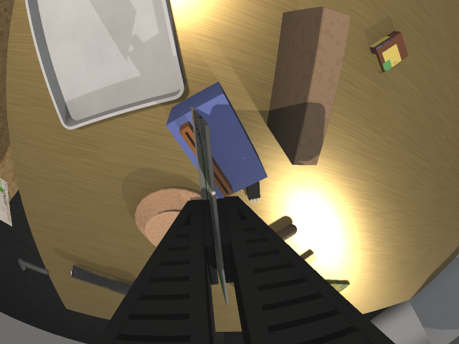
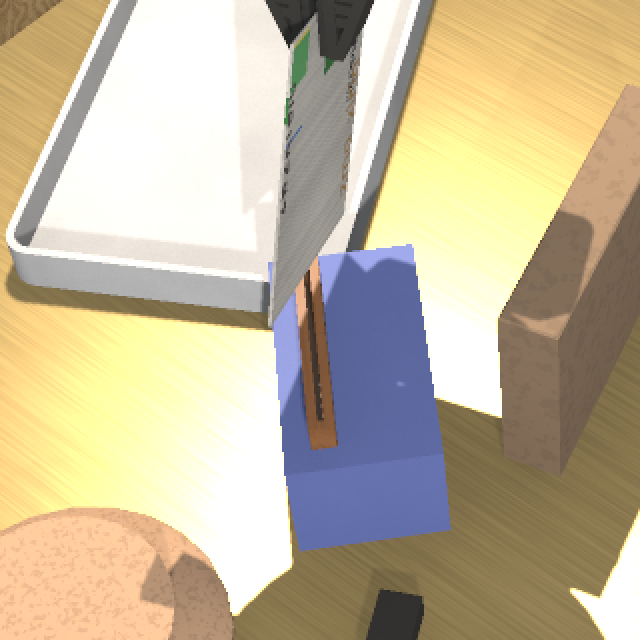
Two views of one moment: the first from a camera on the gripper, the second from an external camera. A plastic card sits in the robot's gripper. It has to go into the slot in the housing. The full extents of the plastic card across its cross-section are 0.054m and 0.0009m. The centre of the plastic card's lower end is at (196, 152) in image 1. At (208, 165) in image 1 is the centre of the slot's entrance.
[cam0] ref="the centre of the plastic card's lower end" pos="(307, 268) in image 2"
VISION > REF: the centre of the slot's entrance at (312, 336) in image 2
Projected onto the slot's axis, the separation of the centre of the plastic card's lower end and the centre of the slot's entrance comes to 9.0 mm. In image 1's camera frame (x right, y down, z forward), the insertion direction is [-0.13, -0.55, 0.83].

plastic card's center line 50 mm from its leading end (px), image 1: (204, 183)
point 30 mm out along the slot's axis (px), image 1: (210, 194)
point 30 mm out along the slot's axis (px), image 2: (300, 264)
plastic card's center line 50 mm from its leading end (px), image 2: (321, 114)
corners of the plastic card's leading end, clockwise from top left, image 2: (339, 216), (342, 217), (273, 324), (269, 323)
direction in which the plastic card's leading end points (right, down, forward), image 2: [-0.13, 0.82, 0.56]
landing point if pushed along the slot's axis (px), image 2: (311, 289)
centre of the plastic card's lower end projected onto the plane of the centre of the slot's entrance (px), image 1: (196, 145)

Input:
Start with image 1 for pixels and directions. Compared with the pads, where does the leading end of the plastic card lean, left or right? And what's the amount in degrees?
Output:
left, 5°

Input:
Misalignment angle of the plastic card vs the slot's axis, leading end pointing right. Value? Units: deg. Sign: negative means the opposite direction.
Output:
-4

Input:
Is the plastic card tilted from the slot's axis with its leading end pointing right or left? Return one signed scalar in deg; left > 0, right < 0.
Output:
4

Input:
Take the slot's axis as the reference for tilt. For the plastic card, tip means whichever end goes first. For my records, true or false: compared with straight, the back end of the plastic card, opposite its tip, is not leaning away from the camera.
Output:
True

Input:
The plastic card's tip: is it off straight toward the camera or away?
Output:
Away, by 15°.

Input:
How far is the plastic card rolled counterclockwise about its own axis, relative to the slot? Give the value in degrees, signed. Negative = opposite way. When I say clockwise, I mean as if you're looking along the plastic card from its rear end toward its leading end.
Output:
-25

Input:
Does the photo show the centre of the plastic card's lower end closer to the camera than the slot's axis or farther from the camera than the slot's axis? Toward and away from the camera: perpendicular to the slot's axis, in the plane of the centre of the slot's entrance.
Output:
closer

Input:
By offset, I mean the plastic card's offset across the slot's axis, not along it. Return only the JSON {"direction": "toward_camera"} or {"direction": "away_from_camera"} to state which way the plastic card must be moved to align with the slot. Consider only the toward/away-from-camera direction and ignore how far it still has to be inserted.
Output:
{"direction": "away_from_camera"}
